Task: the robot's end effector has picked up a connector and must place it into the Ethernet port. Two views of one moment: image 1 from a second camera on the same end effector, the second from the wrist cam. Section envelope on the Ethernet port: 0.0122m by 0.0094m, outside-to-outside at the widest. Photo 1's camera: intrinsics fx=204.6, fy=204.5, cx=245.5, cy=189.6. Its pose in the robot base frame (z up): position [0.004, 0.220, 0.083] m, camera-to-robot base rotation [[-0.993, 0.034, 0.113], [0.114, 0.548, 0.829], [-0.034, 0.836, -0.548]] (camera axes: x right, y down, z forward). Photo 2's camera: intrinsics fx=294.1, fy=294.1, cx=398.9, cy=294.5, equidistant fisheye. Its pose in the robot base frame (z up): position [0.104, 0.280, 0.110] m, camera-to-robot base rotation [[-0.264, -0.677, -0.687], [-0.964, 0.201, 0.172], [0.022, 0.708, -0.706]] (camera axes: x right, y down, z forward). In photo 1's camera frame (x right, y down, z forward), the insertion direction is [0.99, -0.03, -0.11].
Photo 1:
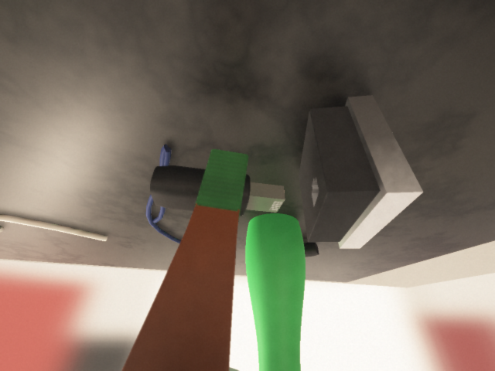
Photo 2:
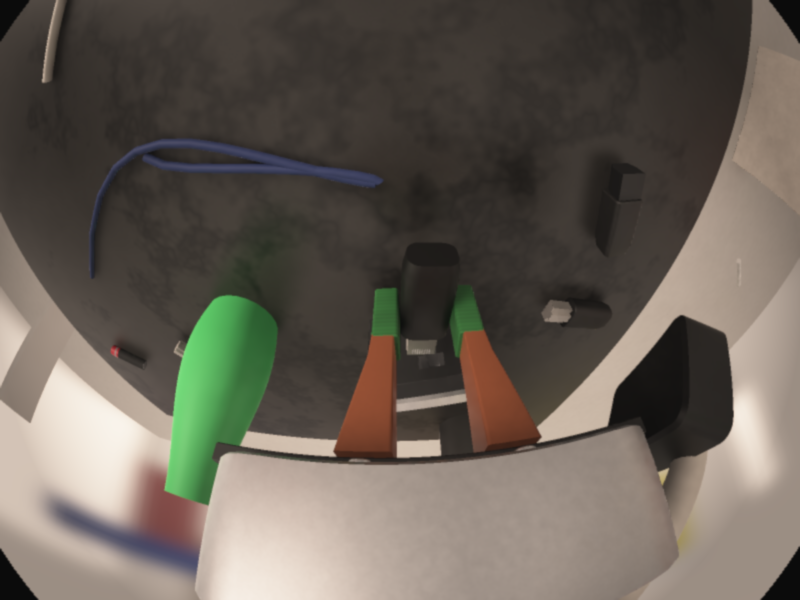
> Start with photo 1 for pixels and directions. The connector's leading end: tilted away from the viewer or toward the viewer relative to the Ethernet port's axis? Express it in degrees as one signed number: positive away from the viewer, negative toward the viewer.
+15
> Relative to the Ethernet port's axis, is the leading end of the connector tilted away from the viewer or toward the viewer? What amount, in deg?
15 degrees away
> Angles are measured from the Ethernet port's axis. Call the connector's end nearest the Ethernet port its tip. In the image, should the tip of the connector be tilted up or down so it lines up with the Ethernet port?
up
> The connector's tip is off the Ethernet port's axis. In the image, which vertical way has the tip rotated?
Down
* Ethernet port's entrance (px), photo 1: x=314, y=192
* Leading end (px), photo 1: x=280, y=199
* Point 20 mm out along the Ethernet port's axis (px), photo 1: x=266, y=194
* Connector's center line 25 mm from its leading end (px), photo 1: x=222, y=193
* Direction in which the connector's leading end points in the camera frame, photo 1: [0.98, 0.11, 0.14]
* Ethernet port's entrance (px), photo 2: x=431, y=360
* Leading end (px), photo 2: x=420, y=348
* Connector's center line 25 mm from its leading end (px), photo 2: x=425, y=310
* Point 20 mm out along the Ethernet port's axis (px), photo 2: x=422, y=336
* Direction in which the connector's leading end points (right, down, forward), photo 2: [-0.03, 0.70, 0.72]
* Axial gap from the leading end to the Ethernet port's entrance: 14.3 mm
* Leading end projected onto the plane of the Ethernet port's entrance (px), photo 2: x=426, y=364
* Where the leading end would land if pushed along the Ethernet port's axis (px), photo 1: x=314, y=198
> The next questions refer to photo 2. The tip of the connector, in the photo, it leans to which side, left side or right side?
left
